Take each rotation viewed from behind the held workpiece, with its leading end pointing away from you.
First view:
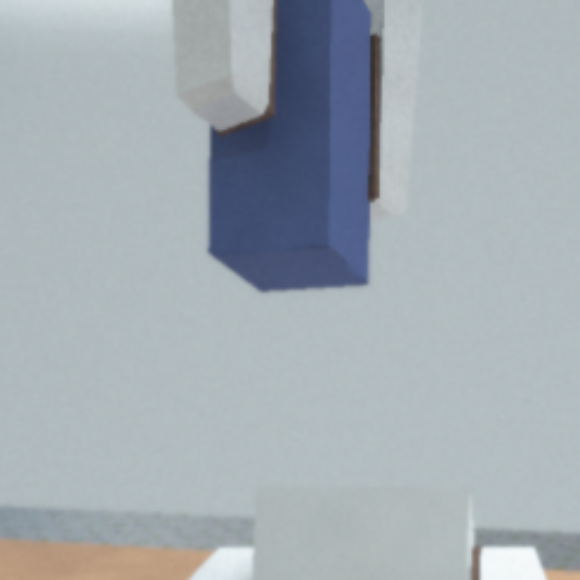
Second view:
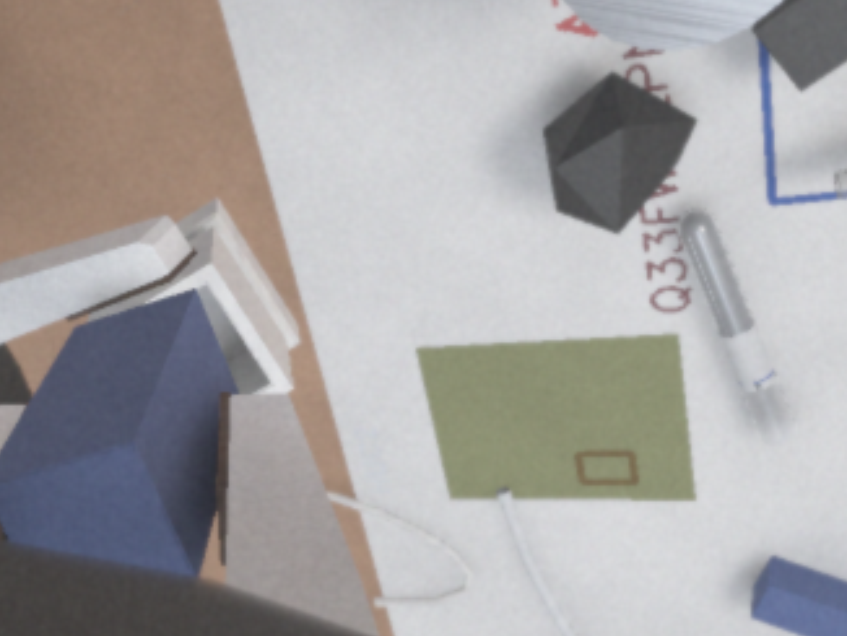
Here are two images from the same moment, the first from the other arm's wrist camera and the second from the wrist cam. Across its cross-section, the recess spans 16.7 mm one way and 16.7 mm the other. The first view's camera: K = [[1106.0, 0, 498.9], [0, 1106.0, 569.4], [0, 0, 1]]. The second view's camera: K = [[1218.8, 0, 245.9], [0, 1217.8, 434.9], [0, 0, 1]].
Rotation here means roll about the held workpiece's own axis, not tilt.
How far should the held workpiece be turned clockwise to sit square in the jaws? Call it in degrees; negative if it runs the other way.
+18
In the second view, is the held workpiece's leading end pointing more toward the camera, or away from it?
away
